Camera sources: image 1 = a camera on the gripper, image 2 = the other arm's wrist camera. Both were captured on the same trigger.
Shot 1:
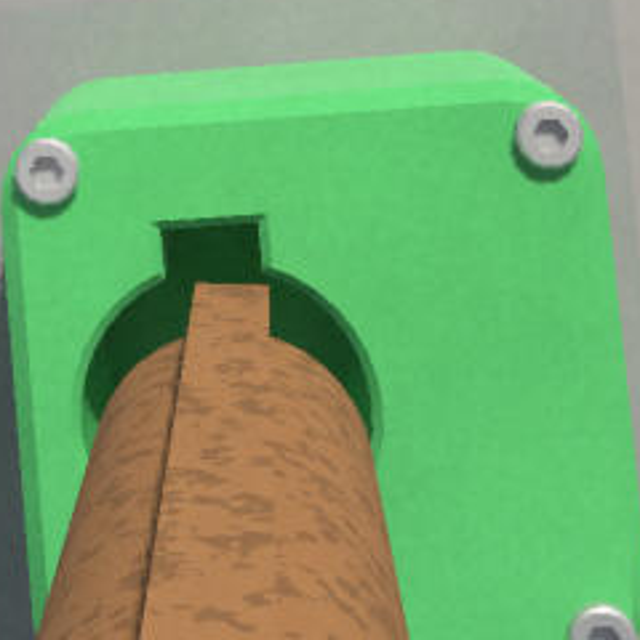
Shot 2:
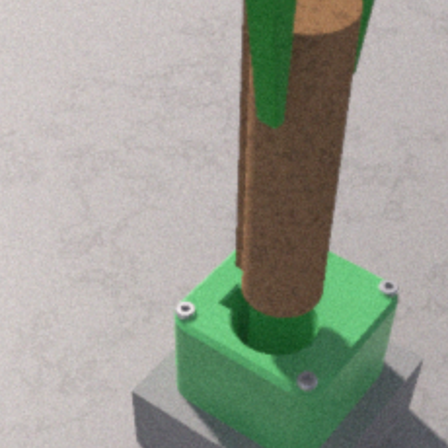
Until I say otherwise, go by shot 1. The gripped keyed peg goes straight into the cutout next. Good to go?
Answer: Not yet. Turn the gripped keyed peg 5 degrees counterclockwise, as seen from its tail end. Then guide it straight in.
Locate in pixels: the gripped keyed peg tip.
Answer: [232, 473]
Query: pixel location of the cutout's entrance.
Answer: [225, 418]
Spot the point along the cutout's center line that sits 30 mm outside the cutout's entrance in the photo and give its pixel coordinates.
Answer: [224, 504]
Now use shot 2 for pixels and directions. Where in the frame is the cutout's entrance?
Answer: [275, 319]
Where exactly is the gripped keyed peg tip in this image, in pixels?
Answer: [282, 286]
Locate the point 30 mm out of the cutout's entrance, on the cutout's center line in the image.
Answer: [281, 255]
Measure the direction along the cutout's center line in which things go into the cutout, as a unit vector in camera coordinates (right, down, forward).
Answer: [-0.02, 0.61, 0.79]
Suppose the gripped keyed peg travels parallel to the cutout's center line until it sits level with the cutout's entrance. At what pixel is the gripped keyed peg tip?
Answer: [279, 320]
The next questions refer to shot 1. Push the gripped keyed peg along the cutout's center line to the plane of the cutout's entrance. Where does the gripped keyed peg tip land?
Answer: [232, 429]
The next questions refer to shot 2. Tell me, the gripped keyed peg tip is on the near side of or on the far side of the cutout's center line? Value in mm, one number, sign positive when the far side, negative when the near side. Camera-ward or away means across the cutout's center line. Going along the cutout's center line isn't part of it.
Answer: 0
